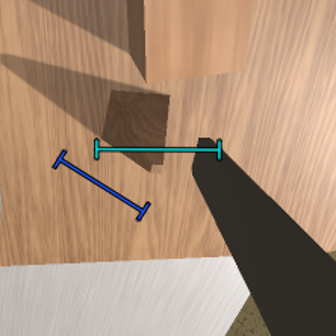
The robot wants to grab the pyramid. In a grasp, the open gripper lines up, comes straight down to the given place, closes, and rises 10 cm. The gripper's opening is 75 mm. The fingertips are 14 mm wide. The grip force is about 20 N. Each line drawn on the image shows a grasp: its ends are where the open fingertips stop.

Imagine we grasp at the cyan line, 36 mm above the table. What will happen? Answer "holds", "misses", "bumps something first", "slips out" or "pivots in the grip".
holds
